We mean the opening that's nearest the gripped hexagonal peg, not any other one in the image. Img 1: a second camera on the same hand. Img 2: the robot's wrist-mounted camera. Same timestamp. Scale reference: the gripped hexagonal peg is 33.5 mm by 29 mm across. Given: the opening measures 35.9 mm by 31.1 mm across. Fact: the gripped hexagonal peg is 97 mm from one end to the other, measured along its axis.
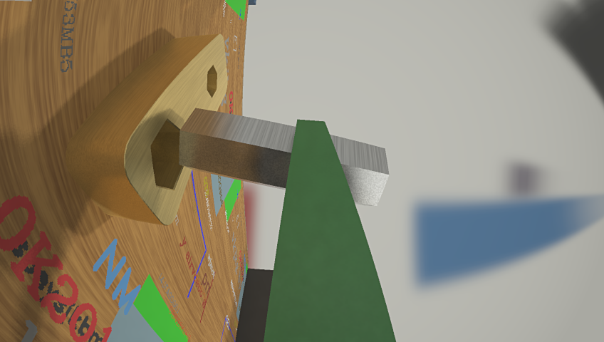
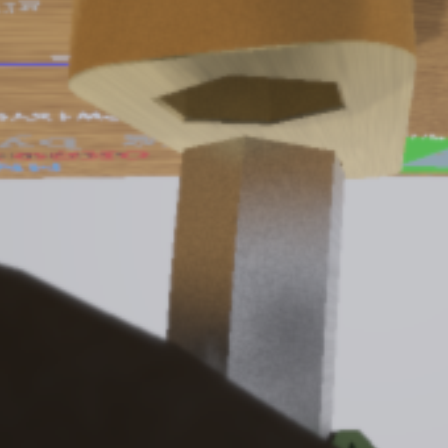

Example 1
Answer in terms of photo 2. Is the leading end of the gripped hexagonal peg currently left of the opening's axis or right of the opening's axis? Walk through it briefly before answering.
Tip at (266,161), opening at (253,103)
Gap along the axis ≈ 8.7 mm
Pushed straight in, it lands at (265,118)
Its miss has a component of 11.4 px right
Scale that way ≈ 5.28 px/mm
Offset = 11.4 / 5.28 = 2.2 mm
Final answer: Right
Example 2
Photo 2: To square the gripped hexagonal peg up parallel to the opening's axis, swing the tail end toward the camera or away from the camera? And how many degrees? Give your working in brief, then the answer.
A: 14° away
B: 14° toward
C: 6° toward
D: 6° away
If it were straight, the gripped hexagonal peg would be seen about 81° from end-on
It's seen about 75° from end-on
Its tail end leans 81 - 75 = 6° toward the camera, so its tip points away from the camera
Final answer: D
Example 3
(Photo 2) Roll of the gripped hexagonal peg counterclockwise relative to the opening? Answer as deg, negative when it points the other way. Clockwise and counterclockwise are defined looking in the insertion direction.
3
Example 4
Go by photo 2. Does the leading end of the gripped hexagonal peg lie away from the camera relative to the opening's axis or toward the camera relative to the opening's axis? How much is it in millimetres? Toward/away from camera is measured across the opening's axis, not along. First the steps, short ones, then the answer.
Photo 2: tip at (266,161), opening at (253,103)
Photo 1: tip at (192,139), opening at (169,156)
Let g be the gap along the axis, d the offset away from photo 2's camera, and s the offset to the right in photo 2
s ≈ 2.2 mm
In photo 2 it looks 11.4 mm out along the axis: 0.97 g + 0.25 d = 11.4
In photo 1 it looks -9.0 mm across the axis (down is positive): -0.61 d - 0.79 s = -9.0
Solving: g = 8.7 mm, d = 11.9 mm
Final answer: Away, 11.9 mm
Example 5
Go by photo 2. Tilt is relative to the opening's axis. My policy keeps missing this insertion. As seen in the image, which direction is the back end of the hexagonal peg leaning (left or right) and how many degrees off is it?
Left, 7 degrees
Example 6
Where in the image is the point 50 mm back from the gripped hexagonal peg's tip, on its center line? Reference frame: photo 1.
(286,159)
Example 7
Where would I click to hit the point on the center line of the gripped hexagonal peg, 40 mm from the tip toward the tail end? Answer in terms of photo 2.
(252,368)
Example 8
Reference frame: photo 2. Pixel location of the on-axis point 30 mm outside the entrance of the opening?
(260,271)
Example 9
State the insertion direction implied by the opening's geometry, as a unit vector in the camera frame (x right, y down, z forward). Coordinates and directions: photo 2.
[-0.06, -1.00, 0.07]
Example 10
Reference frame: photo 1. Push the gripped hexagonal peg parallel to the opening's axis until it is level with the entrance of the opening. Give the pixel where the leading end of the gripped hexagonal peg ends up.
(178,139)
